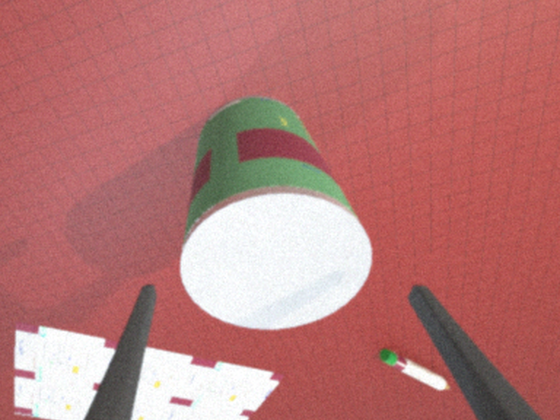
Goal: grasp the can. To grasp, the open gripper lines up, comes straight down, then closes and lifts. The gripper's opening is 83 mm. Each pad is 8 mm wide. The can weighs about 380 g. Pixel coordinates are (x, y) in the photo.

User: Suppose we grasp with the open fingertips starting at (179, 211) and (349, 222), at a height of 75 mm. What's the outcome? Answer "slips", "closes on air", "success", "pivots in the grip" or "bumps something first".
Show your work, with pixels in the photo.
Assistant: Way in: clear.
The fingers overlap it by 35 mm from their tips.
Width at the pads: 73 mm
Once gripped, the pads press on it head-on.
Weight: about 380 g
Center of mass: (260, 193), 4 mm horizontally from the middle of where it's gripped
The pads can hold that.
Answer: success
